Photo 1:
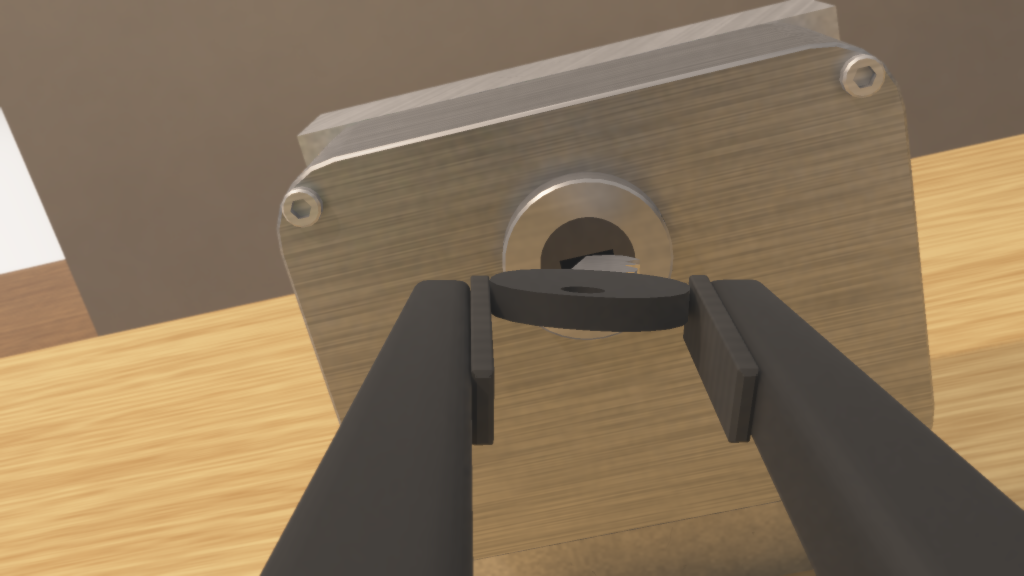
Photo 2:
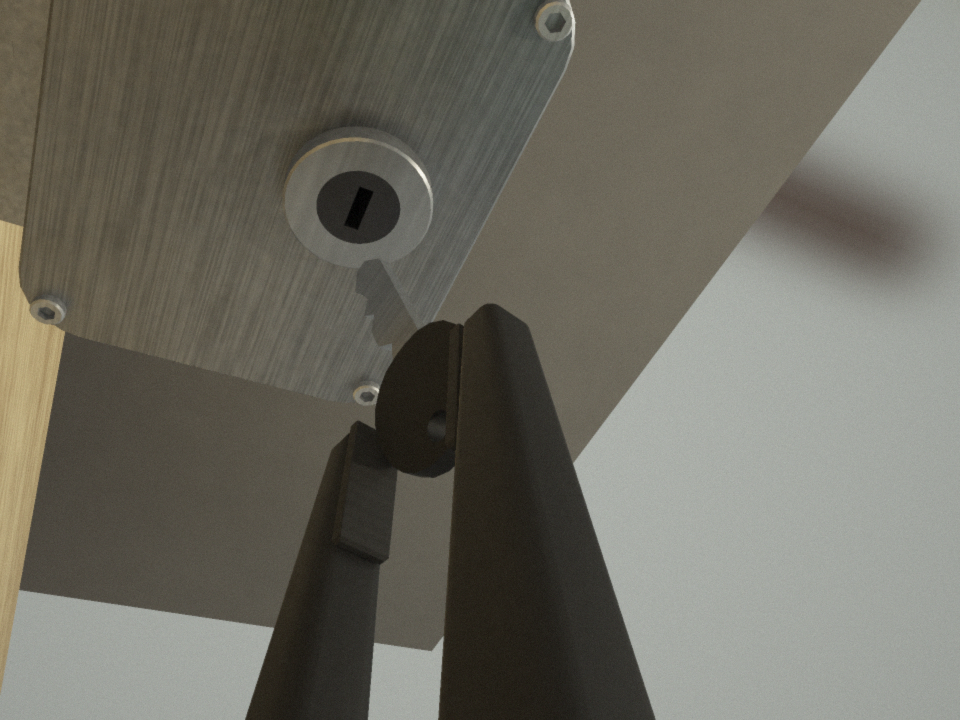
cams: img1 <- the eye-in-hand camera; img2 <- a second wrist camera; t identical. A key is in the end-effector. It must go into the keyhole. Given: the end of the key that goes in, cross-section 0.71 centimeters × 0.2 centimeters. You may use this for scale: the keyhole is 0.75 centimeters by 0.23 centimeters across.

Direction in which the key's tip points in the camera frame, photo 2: [-0.37, -0.61, 0.70]

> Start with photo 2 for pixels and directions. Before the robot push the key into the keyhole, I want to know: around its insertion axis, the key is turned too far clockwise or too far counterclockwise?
Too far clockwise

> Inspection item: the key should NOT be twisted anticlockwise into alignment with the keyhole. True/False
False
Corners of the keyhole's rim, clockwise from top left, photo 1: (559, 260), (612, 248), (616, 264), (563, 276)
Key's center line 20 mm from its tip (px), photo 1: (600, 283)
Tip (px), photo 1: (616, 263)
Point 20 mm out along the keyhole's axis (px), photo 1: (597, 318)
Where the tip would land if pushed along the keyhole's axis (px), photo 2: (366, 232)
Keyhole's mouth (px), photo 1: (587, 262)

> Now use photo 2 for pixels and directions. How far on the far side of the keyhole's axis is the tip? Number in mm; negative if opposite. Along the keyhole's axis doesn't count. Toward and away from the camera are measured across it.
+4.3

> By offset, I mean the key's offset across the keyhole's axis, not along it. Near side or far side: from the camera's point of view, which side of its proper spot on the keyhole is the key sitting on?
Far side

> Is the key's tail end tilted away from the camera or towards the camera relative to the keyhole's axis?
Towards
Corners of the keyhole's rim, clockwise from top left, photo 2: (359, 186), (373, 191), (357, 229), (343, 225)
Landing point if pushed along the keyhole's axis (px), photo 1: (610, 238)
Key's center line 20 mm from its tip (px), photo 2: (406, 347)
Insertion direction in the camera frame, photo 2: [-0.09, -0.66, 0.75]
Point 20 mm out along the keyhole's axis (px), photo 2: (355, 282)
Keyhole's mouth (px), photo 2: (358, 208)
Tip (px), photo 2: (366, 268)
